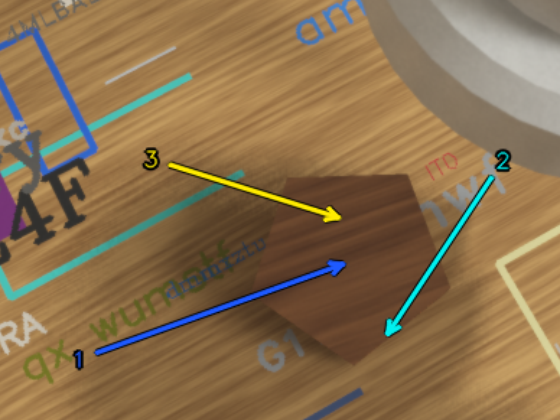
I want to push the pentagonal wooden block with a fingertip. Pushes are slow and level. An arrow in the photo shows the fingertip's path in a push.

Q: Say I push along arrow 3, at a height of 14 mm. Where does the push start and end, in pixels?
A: From (170, 164) to (338, 217)

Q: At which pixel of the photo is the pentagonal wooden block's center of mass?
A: (350, 263)

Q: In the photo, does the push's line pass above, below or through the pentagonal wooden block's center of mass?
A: Above it

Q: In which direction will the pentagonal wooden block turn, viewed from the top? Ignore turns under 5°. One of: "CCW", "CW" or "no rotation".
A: CW
